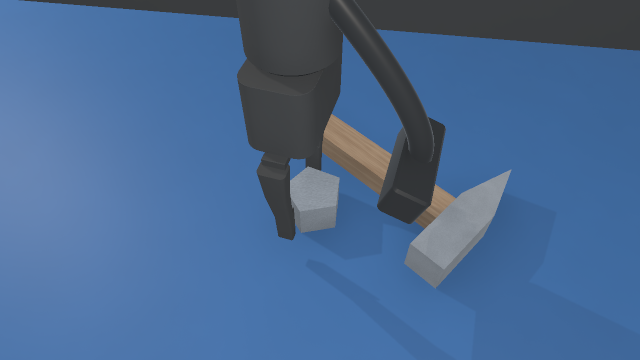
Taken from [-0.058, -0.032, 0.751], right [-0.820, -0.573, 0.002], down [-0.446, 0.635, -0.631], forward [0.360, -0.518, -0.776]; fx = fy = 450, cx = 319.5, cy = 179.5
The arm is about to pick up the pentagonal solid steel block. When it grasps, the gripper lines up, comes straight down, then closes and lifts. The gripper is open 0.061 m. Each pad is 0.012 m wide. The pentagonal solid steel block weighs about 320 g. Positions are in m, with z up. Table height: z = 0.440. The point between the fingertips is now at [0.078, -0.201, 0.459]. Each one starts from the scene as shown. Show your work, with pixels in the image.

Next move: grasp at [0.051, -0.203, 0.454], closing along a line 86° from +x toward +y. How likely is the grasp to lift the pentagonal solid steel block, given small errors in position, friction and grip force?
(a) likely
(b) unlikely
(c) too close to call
Open fingertips: [306, 243] and [353, 194]
Their height above the table: 0.014 m
Way in: clear.
The fingers overlap it by 0.016 m from their tips.
They meet a corner or a slope.
That's too steep for friction to hold.
Answer: b

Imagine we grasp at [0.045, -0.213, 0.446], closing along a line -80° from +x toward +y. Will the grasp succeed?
Open fingertips: [326, 247] and [356, 191]
Their height above the table: 0.006 m
Way in: clear.
The fingers overlap it by 0.024 m from their tips.
They only catch its edge, so the first finger pushes it aside.
Answer: No.

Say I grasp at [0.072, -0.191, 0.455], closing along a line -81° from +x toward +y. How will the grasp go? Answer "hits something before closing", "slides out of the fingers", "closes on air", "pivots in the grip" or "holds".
Open fingertips: [281, 244] and [316, 188]
Their height above the table: 0.015 m
Way in: a finger hits the pentagonal solid steel block at [310, 173].
Answer: hits something before closing

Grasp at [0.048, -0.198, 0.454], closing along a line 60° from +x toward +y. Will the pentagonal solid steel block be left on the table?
Open fingertips: [293, 237] and [363, 210]
Their height above the table: 0.014 m
Way in: clear.
The fingers overlap it by 0.016 m from their tips.
They meet a corner or a slope.
That's too steep for friction to hold.
Answer: Yes.
